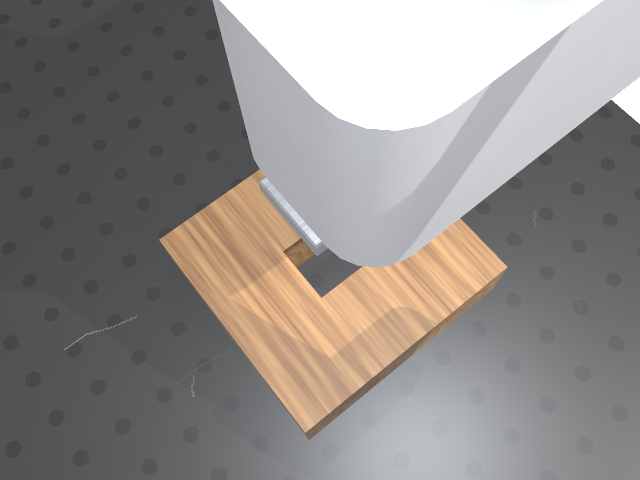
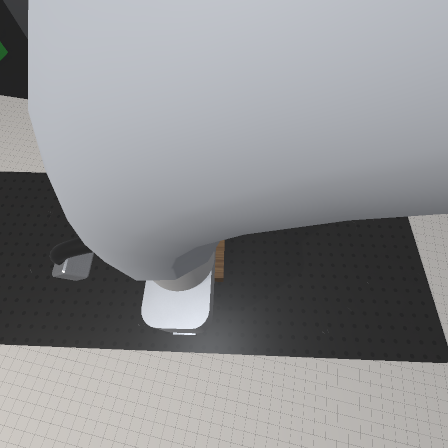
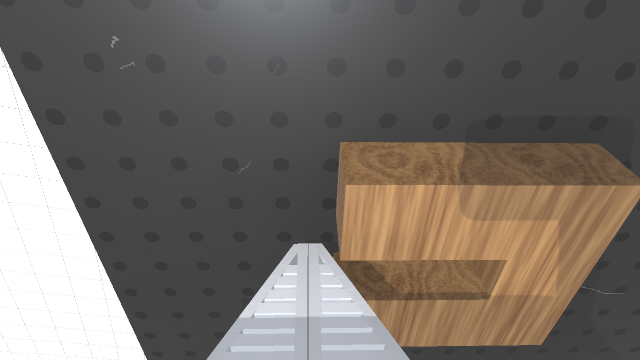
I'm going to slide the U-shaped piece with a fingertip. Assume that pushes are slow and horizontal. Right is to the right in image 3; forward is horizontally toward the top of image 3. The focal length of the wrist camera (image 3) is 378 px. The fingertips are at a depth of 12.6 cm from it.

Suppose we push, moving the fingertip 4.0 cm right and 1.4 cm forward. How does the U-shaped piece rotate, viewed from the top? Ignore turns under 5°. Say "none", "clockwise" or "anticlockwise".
clockwise

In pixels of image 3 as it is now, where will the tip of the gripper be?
(433, 216)

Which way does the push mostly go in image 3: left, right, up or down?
right
